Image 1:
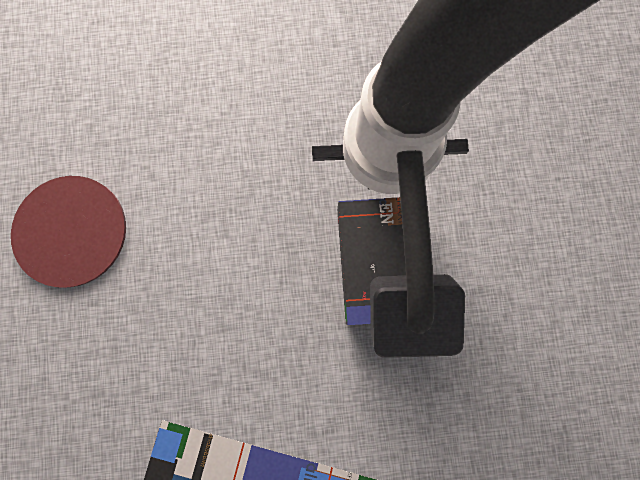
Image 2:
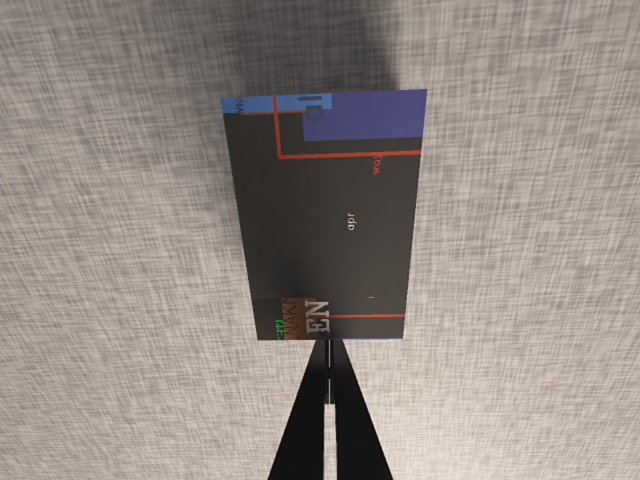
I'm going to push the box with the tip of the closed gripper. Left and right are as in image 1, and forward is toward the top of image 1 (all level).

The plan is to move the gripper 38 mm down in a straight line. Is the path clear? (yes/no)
no
